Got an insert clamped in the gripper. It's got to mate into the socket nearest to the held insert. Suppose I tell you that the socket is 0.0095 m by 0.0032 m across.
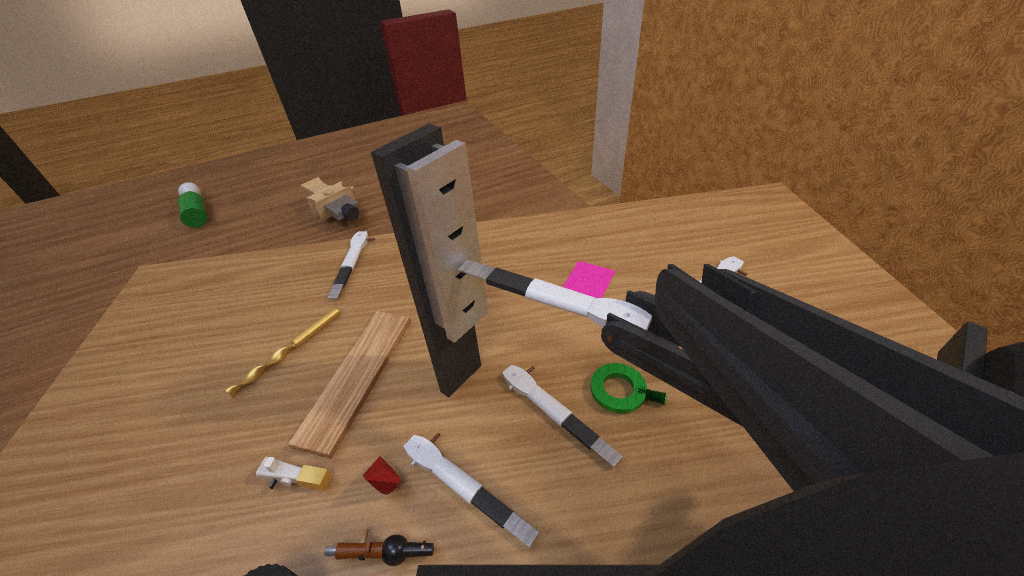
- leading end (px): [462, 266]
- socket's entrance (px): [463, 273]
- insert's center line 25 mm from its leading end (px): [507, 280]
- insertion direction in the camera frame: [-0.77, -0.39, 0.50]

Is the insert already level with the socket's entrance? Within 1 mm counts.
yes
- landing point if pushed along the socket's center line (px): [461, 265]

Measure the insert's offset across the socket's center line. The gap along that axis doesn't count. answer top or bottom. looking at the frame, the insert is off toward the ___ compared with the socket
top

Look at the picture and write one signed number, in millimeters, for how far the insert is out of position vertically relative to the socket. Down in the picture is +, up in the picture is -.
-3.0 mm

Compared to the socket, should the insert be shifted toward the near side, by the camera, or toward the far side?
Toward the far side, 4.1 mm.

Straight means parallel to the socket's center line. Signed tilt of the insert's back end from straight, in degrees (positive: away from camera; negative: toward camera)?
+4°

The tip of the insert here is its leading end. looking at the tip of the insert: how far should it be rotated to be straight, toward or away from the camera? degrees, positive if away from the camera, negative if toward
+4°
